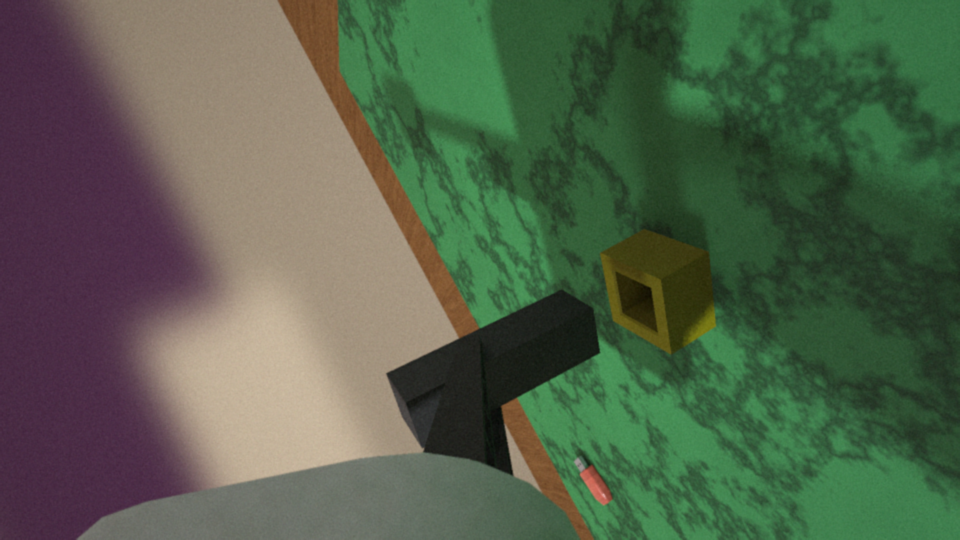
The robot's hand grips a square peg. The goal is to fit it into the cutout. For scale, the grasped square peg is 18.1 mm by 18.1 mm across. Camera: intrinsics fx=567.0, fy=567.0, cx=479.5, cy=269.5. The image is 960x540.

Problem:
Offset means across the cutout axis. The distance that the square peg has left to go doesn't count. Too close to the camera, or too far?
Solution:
Too close.
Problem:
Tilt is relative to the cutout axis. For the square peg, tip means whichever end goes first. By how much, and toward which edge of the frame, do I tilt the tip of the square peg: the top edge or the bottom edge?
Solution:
3° toward the top edge
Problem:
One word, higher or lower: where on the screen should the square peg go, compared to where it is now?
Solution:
lower
